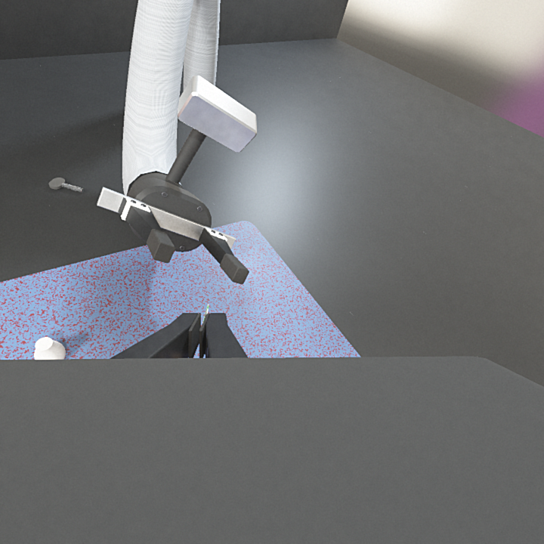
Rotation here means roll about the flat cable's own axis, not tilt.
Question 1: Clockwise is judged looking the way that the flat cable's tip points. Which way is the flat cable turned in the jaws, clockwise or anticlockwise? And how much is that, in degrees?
15° clockwise
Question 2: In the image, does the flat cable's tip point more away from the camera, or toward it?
Away
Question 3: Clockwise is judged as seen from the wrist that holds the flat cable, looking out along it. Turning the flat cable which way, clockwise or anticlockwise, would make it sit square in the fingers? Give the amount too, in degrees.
15° anticlockwise
